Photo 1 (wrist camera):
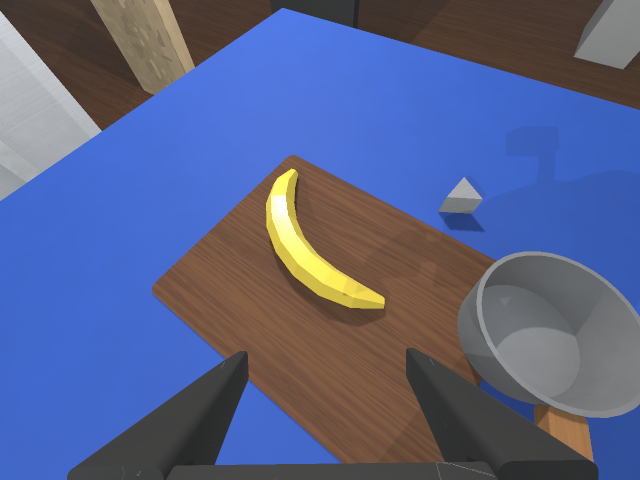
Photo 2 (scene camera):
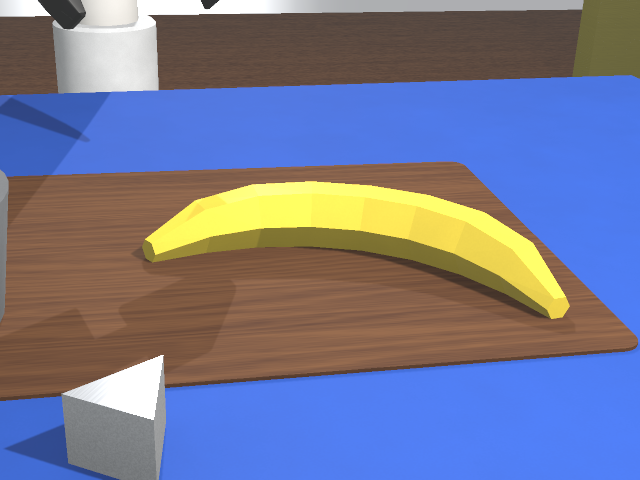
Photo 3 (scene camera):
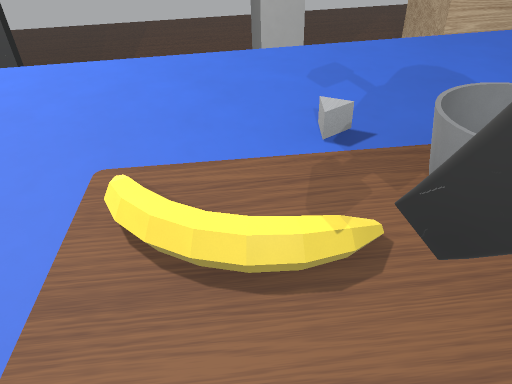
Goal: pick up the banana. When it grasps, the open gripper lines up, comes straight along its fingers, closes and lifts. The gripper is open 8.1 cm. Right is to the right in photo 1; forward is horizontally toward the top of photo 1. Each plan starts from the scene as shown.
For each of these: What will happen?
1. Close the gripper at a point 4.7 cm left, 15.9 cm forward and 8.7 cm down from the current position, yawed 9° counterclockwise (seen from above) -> It's held firmly, and lifts cleanly.
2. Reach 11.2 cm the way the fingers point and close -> A finger hits the banana on the way in.
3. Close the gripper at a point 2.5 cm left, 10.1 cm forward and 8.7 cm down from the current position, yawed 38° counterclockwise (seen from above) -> It's held firmly, and lifts cleanly.
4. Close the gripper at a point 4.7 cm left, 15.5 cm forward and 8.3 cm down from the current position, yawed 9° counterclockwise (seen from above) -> It's held firmly, and lifts cleanly.
